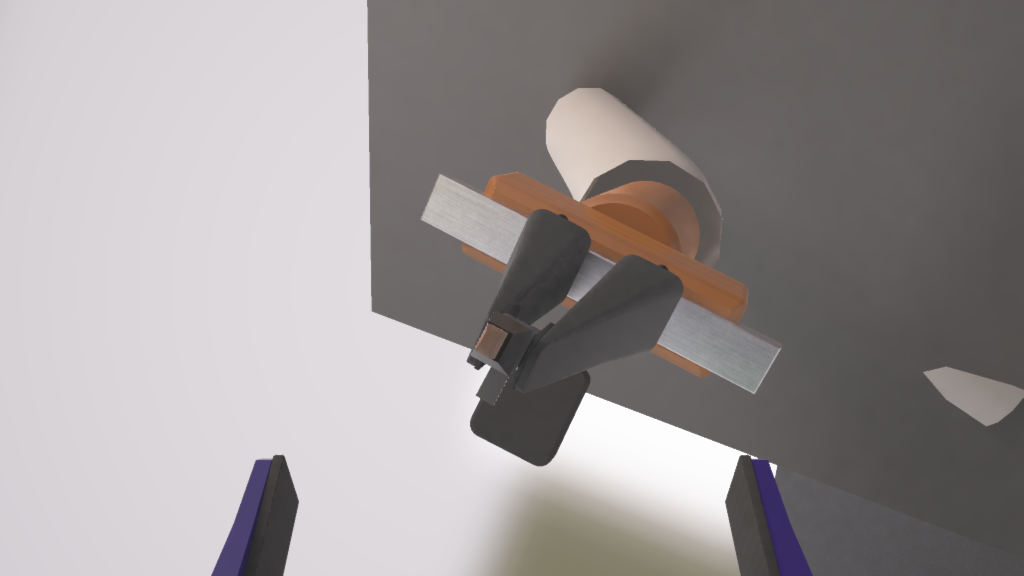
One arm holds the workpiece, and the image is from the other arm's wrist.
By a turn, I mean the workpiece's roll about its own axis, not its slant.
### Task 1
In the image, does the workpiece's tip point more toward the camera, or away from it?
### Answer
Toward

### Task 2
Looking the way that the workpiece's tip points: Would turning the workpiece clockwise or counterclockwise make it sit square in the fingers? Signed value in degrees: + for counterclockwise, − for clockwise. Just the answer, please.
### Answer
-0.1
